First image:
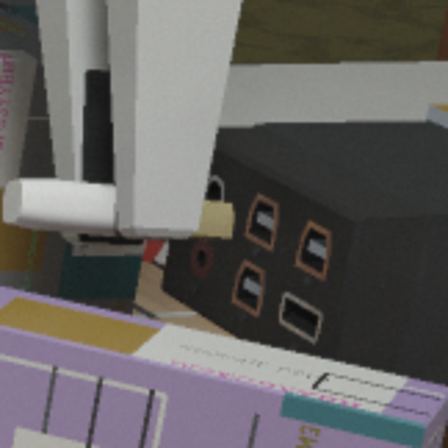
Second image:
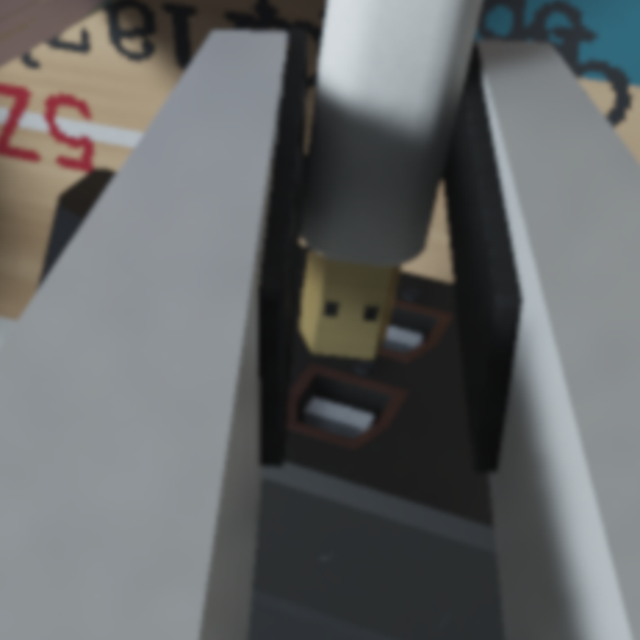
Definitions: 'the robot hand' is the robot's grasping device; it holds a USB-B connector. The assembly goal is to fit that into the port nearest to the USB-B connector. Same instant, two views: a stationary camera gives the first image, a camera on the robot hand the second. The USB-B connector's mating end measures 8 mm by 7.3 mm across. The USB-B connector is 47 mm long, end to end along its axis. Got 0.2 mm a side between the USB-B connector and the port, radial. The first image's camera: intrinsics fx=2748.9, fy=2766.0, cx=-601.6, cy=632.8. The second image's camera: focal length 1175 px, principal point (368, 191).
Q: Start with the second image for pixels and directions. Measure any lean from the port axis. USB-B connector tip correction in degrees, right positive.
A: 6

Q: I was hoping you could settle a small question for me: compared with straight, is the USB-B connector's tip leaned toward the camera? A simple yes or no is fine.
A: No

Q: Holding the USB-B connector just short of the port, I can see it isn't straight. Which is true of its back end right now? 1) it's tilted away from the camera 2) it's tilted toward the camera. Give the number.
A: 2

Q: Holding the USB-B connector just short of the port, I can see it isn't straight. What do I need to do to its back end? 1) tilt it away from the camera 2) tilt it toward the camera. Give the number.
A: 1

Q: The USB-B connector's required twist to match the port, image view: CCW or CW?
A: CW

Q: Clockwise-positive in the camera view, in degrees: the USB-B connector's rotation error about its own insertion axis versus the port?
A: -22°
